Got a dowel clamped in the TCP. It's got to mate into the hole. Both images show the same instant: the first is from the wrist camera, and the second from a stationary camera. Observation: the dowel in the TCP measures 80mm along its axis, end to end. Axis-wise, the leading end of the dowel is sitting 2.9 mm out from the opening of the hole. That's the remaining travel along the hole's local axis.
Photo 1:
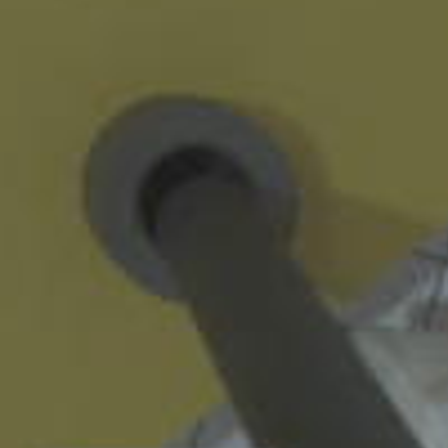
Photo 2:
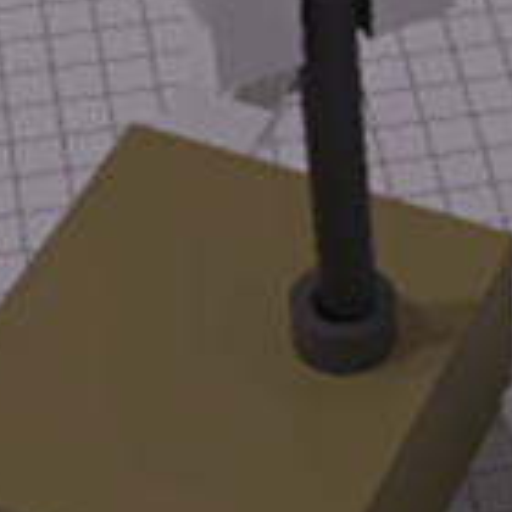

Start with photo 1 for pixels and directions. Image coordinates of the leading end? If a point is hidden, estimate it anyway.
(210, 228)

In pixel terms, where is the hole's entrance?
(198, 205)

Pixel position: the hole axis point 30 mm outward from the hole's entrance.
(287, 269)

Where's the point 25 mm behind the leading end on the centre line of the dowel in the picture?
(260, 318)

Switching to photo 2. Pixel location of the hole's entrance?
(342, 299)

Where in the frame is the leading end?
(348, 292)

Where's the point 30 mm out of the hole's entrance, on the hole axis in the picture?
(335, 171)

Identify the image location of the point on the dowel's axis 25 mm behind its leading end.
(340, 200)

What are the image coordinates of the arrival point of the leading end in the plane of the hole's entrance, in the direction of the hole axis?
(349, 304)

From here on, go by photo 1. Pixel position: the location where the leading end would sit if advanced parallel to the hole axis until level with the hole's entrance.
(203, 223)

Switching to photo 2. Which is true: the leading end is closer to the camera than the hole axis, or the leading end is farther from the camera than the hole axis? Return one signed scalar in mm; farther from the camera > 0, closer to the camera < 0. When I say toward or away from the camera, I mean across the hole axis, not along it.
-1.3

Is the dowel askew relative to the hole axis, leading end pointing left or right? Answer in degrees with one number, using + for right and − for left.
1.2

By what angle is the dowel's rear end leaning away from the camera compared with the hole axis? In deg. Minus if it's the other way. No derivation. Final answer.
-7.1

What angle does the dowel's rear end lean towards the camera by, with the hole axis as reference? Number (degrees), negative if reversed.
7.1
